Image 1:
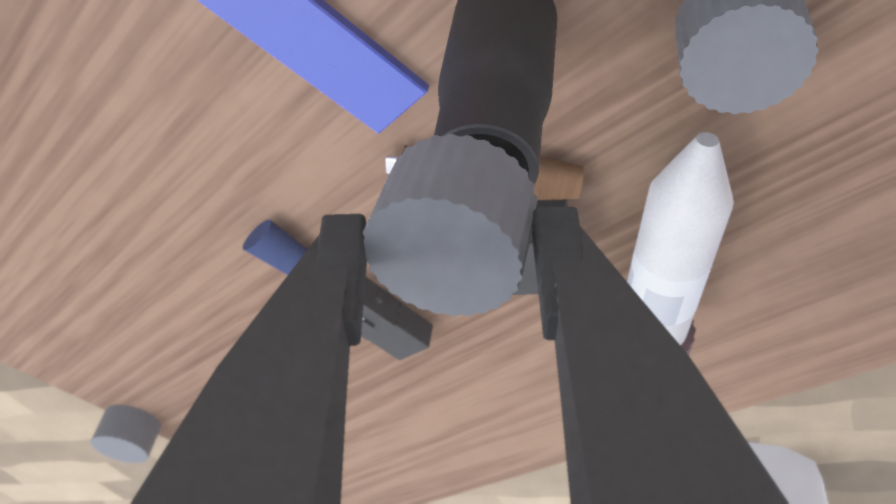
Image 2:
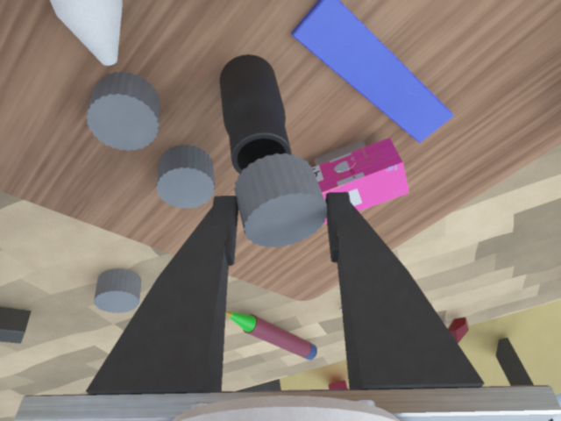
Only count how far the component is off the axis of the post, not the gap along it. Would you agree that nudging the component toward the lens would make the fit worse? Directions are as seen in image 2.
No
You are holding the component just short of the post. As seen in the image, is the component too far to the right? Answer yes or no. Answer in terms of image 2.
Yes
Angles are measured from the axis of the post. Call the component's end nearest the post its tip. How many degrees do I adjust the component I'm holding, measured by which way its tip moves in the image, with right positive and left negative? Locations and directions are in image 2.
5°
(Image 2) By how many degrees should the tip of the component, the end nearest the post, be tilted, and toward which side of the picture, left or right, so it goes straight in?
5° to the right
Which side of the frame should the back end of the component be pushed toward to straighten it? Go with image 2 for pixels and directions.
Left
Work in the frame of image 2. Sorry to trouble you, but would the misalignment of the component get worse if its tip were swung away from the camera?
No
